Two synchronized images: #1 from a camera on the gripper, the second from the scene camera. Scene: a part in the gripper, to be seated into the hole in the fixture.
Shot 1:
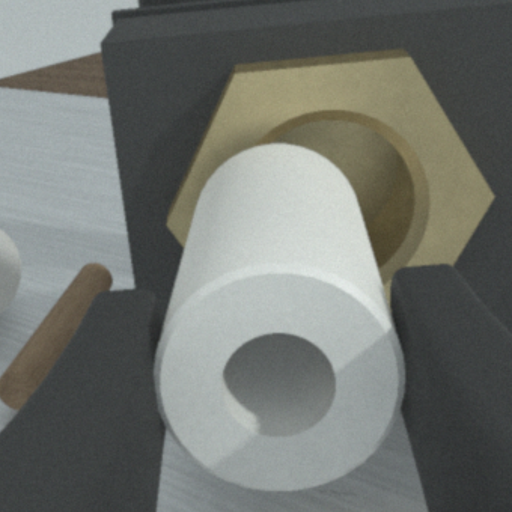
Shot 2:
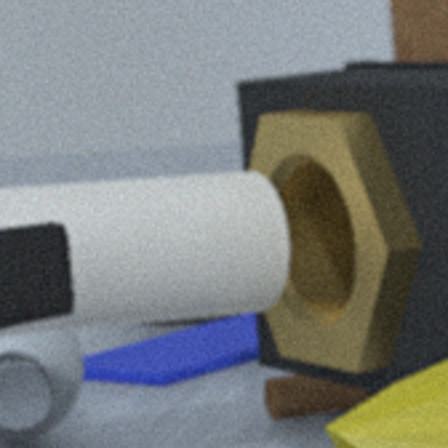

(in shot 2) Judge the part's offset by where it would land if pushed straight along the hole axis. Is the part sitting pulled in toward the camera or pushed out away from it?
Pushed out away from the camera, 8.1 mm.
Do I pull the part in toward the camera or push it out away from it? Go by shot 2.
Pull it in toward the camera, 8.1 mm.
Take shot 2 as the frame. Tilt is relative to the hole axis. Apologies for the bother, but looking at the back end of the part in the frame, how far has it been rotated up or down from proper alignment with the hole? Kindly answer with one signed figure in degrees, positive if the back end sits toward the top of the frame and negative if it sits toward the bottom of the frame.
+3.5°
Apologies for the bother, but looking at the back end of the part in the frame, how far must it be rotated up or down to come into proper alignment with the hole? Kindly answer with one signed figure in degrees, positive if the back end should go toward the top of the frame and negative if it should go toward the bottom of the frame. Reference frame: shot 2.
-3.5°
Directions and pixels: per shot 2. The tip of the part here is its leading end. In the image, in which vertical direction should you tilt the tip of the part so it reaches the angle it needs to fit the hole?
Up
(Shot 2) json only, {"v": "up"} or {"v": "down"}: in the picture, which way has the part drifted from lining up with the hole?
{"v": "up"}
